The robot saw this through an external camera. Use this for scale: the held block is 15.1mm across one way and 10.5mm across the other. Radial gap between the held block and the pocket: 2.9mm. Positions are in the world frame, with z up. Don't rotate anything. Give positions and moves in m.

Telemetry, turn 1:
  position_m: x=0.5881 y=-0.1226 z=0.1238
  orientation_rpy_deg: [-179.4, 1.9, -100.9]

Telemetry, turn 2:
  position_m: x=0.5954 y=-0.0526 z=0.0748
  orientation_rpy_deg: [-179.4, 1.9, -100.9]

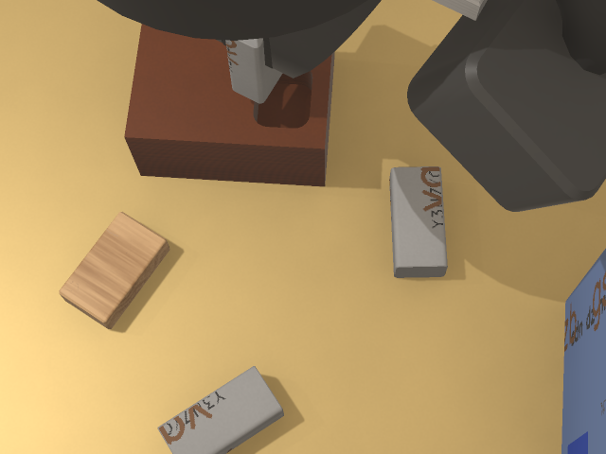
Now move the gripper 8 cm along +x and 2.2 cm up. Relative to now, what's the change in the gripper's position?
x=0.0800 y=0.0000 z=0.0220
